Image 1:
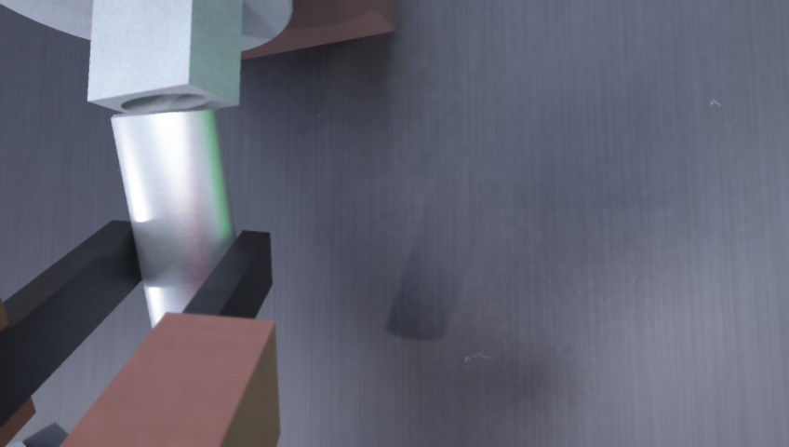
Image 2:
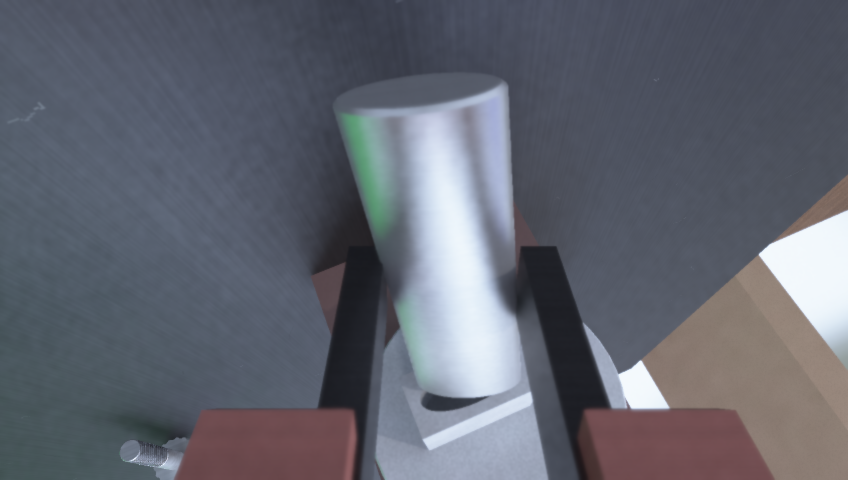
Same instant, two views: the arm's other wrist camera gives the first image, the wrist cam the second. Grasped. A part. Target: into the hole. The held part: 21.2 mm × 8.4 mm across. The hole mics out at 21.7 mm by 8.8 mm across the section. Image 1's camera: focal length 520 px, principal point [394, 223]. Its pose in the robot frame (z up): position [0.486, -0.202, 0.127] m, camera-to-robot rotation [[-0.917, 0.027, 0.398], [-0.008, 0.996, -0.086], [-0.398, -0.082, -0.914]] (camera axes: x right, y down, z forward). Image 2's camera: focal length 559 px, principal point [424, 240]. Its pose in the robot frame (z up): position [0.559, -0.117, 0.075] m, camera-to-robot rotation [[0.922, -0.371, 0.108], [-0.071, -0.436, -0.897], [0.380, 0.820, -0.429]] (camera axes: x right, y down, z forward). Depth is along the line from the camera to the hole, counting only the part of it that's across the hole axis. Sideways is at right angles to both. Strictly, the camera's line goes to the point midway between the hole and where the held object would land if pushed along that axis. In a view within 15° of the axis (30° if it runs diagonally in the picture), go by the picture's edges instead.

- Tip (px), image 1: [163, 110]
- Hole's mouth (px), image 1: [163, 103]
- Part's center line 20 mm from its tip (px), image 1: [180, 209]
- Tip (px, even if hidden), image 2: [468, 380]
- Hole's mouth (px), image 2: [468, 382]
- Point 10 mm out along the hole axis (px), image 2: [468, 371]
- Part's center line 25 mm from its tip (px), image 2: [455, 306]
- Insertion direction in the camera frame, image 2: [0.07, 0.44, 0.90]
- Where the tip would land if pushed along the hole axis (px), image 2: [468, 381]
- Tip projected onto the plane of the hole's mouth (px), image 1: [164, 103]
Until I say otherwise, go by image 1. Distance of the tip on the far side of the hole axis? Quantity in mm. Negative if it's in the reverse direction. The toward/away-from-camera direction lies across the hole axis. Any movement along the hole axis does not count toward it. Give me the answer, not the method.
0
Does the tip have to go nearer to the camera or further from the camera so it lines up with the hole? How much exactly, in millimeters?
0 mm
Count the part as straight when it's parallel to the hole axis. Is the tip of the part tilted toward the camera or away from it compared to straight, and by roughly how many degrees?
Toward the camera, 14.4°
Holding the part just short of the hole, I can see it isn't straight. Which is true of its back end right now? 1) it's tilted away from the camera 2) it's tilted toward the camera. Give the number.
1
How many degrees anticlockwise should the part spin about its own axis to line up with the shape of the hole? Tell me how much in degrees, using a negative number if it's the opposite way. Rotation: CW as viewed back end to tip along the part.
22.7
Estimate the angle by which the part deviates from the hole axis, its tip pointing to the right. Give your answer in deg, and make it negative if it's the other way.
-11.8
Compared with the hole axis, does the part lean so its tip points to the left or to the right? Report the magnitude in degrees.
11.8° left
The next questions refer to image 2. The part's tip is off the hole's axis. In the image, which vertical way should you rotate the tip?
Up
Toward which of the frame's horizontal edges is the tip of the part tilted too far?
Toward the bottom edge
